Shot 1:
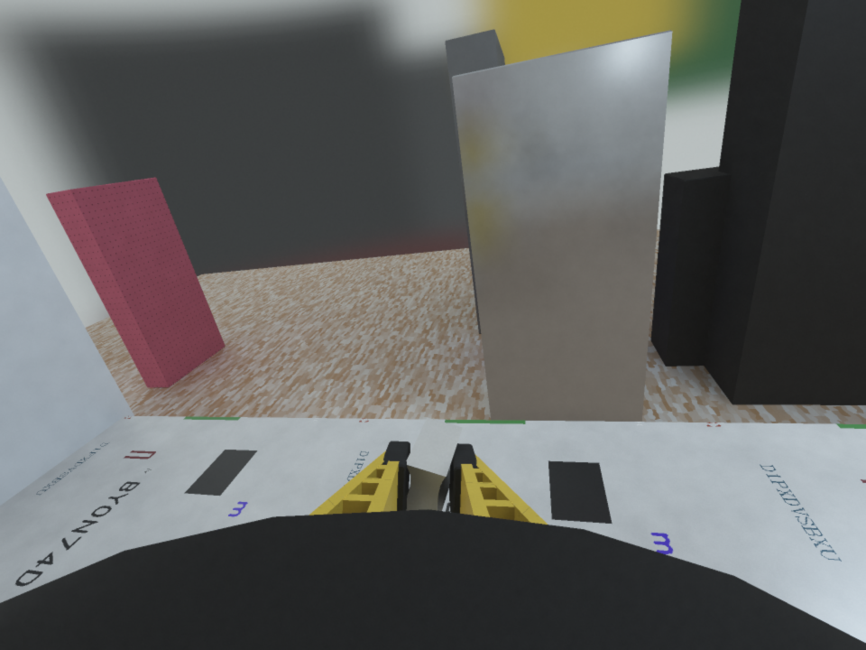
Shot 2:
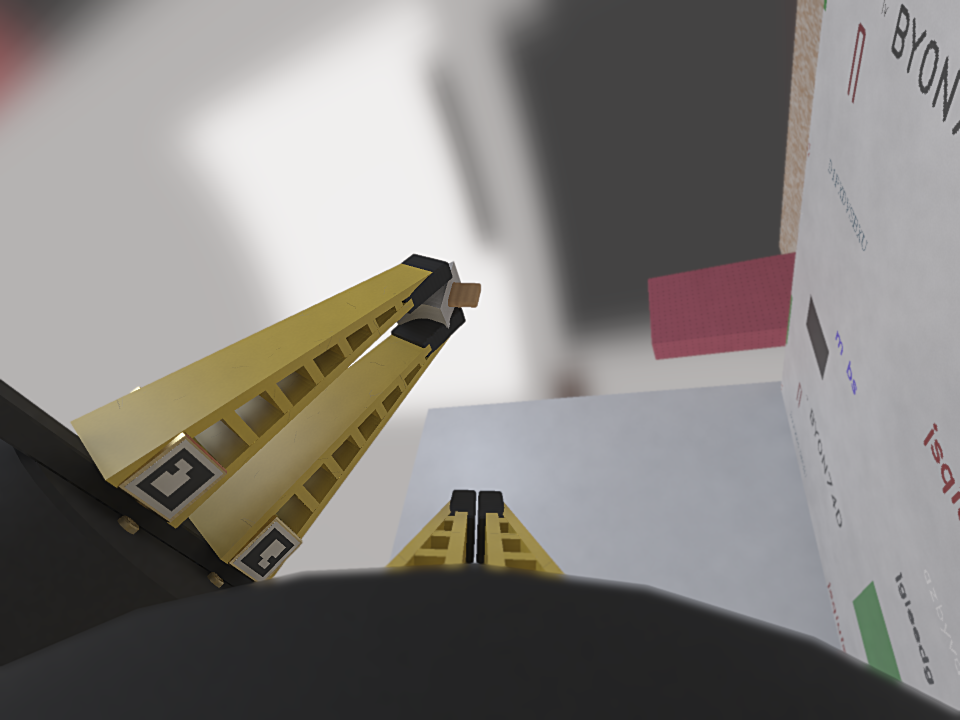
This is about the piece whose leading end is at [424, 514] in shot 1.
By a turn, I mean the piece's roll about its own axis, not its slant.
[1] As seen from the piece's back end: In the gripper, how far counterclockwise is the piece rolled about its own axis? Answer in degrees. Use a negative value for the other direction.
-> -14.6
